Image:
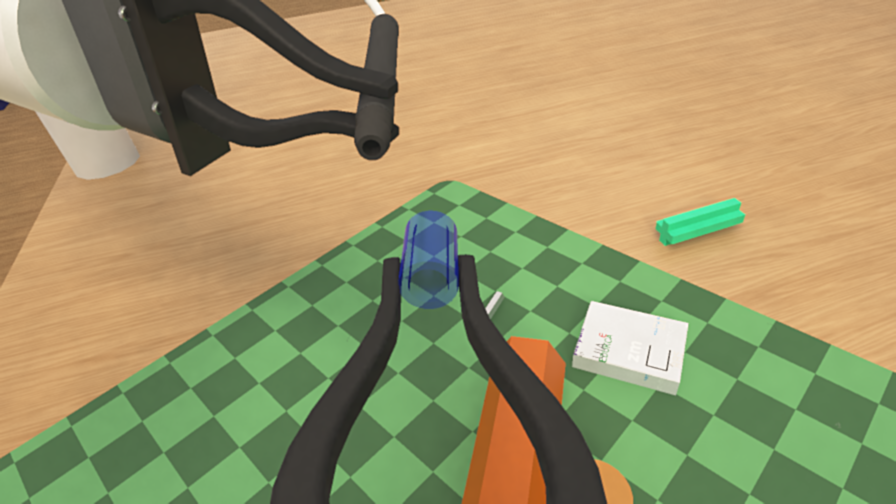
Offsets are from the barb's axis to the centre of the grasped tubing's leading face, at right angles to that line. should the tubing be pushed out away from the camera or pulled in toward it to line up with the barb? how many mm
pulled in toward the camera, 24.7 mm
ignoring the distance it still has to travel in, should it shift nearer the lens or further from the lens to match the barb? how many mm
nearer the lens, 24.7 mm
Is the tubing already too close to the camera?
No
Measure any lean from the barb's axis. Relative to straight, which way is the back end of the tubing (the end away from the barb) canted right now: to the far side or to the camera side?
Camera side
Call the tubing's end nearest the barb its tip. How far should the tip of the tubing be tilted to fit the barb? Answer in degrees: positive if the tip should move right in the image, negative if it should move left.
-3.6°
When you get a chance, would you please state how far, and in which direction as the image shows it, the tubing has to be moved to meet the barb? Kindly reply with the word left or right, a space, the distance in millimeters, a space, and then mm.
left 18.3 mm
